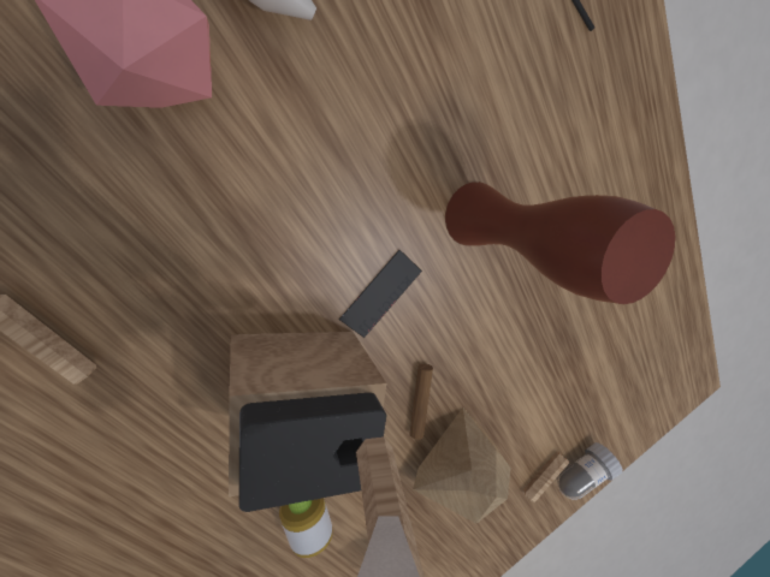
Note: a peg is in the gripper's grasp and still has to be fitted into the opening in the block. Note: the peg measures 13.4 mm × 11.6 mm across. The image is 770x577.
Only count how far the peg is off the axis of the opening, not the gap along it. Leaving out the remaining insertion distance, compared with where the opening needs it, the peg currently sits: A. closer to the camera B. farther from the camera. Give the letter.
A

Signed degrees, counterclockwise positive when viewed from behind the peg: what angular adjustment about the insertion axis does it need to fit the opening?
-8

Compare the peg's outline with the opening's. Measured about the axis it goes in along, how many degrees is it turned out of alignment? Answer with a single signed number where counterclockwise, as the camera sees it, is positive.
+8 degrees

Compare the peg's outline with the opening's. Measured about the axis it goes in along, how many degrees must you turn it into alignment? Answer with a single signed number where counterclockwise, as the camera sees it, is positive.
-8 degrees

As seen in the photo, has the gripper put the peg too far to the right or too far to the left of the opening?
It has put it too far to the right.

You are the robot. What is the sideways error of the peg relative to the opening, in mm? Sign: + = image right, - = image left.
+9 mm

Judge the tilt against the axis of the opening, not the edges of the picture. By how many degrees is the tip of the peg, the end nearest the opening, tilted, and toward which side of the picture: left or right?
11° to the right
